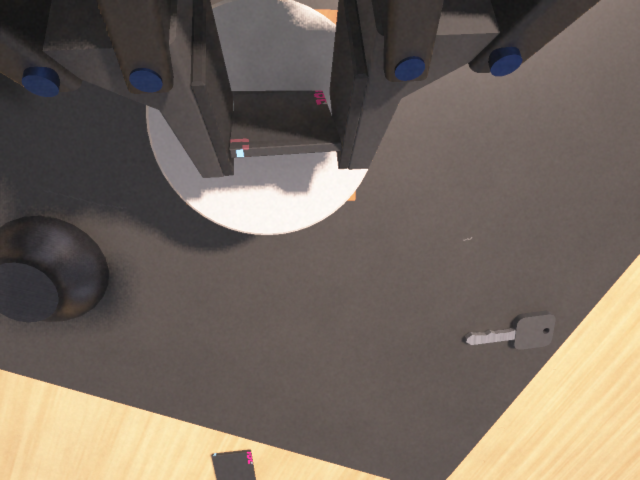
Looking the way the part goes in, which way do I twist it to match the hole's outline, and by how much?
Clockwise, 2°
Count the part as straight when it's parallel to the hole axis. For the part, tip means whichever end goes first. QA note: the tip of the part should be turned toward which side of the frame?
Right
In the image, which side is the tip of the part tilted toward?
Left
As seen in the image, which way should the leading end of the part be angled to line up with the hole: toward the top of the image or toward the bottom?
bottom
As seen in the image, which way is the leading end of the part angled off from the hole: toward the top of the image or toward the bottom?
top
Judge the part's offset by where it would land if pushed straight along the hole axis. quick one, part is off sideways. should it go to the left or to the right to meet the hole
to the left
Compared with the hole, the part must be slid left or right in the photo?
Left
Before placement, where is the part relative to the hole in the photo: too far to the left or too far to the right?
It's too far to the right.
